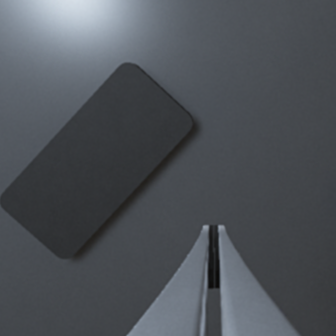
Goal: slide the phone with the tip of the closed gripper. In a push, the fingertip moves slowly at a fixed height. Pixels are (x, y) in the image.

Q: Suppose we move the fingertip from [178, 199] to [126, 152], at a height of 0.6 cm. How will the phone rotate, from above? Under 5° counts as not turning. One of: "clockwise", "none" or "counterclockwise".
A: counterclockwise
